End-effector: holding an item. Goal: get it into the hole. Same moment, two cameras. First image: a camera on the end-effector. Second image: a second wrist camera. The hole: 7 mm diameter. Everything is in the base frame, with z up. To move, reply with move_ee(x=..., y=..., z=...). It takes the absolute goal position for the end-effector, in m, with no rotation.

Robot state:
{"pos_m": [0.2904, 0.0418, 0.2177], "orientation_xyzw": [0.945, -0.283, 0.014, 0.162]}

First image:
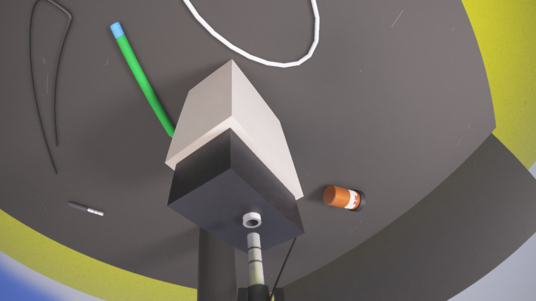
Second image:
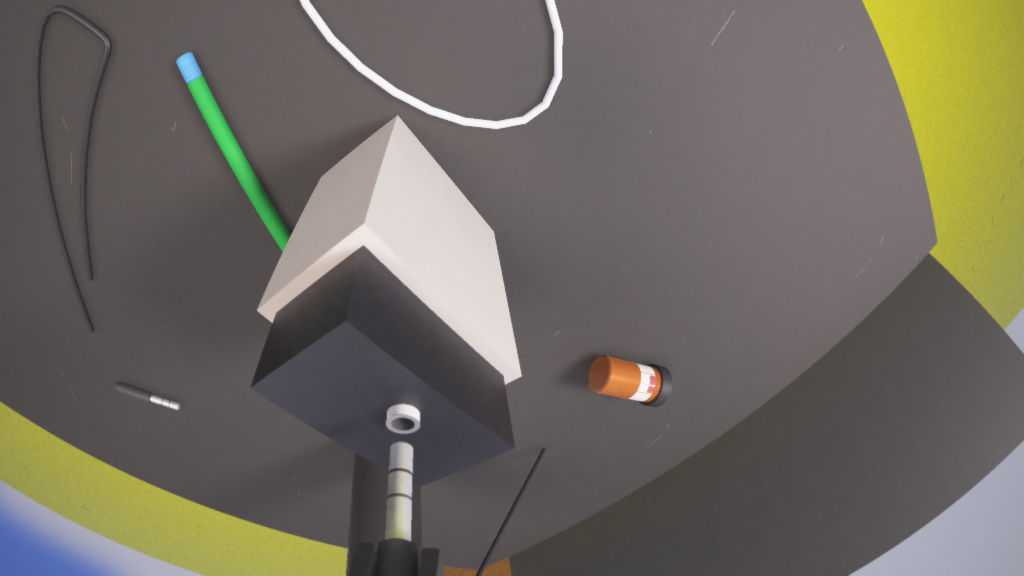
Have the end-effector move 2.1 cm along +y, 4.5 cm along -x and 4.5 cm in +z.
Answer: move_ee(x=0.2454, y=0.0628, z=0.2627)

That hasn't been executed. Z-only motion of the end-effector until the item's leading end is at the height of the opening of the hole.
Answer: move_ee(x=0.2904, y=0.0418, z=0.2102)
